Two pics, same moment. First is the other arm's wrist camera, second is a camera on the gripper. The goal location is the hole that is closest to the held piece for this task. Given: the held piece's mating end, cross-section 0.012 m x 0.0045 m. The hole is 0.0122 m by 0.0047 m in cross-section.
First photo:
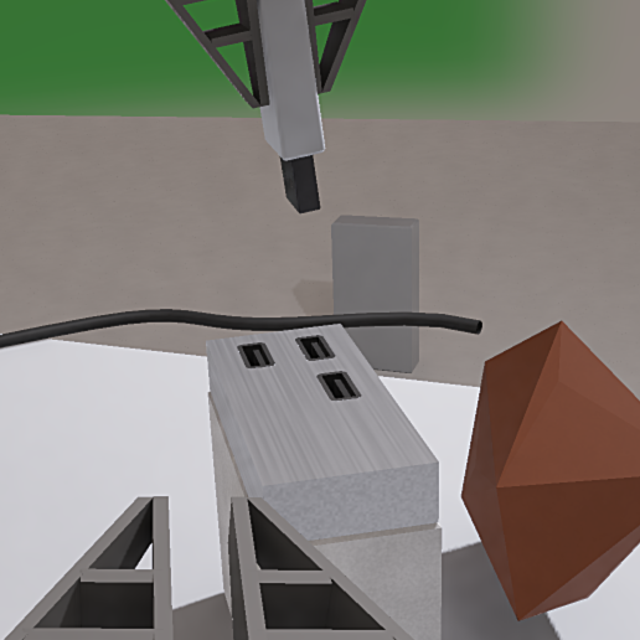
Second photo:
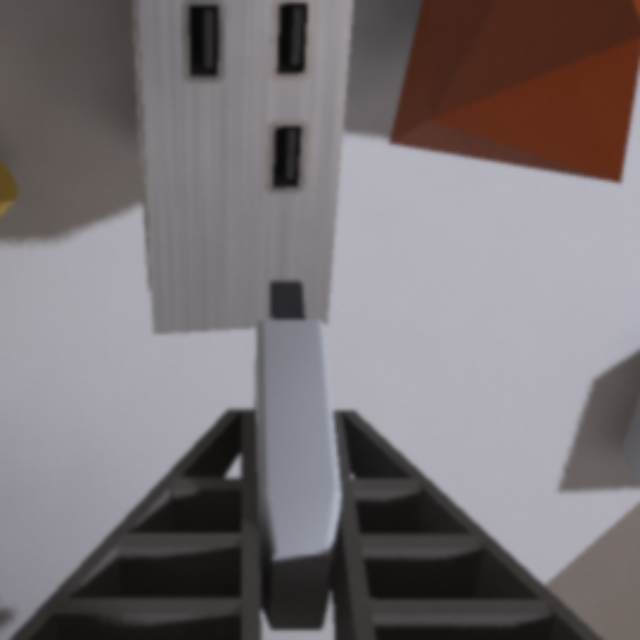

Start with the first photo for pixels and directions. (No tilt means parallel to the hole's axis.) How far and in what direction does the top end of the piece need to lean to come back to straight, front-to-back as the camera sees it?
2° away from the camera
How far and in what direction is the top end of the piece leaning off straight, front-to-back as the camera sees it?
2° toward the camera
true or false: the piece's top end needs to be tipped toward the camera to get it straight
false
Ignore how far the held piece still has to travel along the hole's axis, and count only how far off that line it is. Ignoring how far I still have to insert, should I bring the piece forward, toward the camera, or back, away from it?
I should bring it back.
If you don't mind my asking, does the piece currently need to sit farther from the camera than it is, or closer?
farther
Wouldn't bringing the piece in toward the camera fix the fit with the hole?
No
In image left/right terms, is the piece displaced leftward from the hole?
Yes
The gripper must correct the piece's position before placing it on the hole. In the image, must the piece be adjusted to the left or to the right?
To the right
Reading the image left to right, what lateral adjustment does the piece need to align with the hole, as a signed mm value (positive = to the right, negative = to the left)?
+6.0 mm
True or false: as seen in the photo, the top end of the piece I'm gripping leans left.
True
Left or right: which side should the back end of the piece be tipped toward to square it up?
Right
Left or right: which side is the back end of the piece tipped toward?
Left
